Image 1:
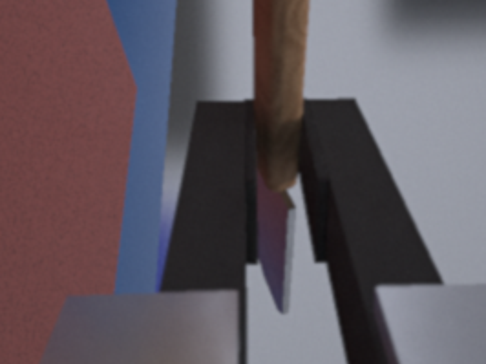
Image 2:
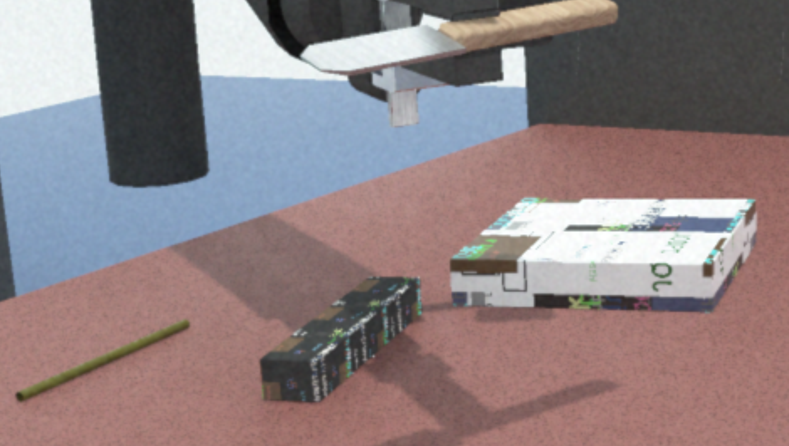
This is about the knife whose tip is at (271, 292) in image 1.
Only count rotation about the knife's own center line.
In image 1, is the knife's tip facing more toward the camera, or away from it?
Away

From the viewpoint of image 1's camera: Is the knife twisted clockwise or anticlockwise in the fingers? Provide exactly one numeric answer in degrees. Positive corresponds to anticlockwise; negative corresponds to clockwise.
19
